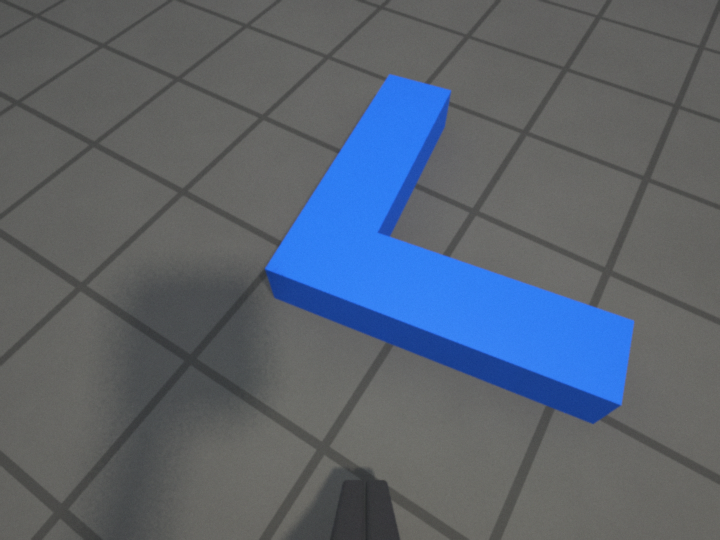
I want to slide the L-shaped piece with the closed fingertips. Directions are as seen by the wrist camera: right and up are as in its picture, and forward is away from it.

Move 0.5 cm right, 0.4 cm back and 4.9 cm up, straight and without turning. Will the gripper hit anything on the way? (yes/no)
no
